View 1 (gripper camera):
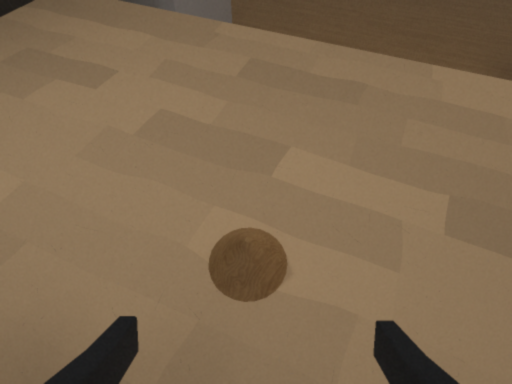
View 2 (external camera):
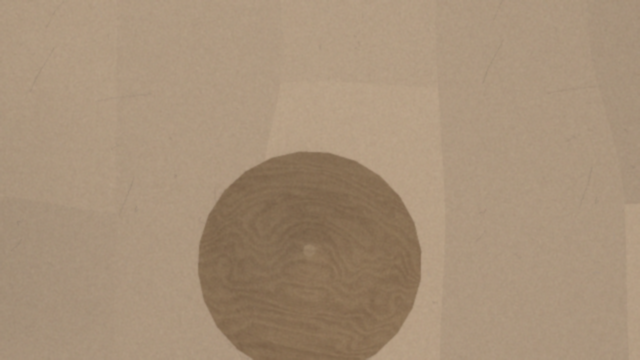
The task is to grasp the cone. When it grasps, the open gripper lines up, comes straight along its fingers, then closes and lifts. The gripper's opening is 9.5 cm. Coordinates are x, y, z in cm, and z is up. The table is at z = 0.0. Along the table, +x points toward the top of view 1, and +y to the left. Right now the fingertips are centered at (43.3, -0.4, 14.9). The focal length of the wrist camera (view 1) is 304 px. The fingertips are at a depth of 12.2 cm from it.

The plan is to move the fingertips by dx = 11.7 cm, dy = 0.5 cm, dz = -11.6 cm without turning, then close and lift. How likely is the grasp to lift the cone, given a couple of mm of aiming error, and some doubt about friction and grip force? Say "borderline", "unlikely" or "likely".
unlikely

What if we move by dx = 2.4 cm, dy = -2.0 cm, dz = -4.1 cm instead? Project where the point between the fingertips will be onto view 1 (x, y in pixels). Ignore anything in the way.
(291, 306)

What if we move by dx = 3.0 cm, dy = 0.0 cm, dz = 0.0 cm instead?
(255, 265)
